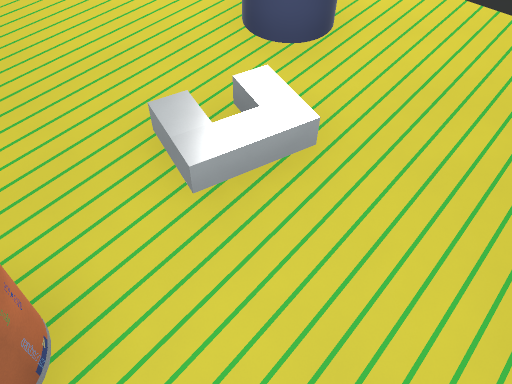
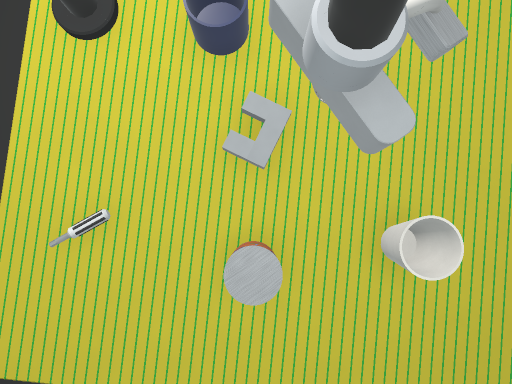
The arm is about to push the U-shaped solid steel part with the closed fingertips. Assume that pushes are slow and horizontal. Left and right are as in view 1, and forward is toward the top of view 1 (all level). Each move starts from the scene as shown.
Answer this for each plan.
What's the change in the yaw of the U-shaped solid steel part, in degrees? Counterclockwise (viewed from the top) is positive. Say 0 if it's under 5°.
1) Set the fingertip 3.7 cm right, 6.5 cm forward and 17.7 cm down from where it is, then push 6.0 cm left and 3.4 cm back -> -20
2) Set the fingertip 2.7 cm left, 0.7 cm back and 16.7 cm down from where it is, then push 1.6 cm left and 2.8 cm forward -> 0
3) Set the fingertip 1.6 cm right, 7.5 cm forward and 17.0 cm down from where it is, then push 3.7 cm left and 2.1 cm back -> 0
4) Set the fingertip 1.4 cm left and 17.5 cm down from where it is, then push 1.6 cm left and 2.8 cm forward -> 22
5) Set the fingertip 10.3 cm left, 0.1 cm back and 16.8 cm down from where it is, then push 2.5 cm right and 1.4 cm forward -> 0
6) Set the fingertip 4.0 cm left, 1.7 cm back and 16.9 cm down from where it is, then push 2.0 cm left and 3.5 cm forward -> -23
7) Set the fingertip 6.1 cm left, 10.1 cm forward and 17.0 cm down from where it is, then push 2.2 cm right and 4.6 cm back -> -22
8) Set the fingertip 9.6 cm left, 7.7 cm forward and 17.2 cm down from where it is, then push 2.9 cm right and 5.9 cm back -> 41
